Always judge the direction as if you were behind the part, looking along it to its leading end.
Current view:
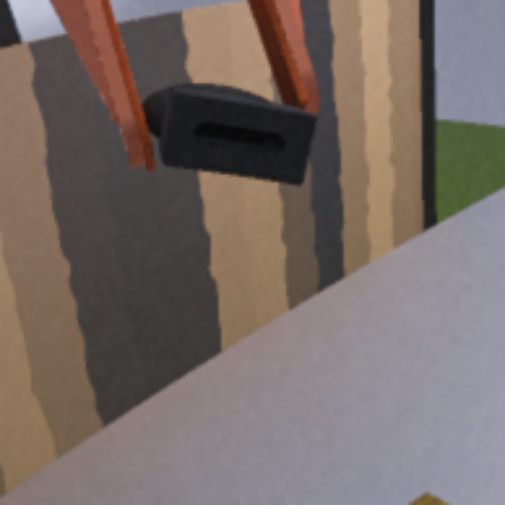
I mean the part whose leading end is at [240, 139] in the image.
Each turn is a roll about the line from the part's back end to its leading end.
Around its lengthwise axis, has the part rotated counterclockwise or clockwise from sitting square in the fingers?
Counterclockwise
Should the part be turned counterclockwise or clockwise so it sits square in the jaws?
Clockwise
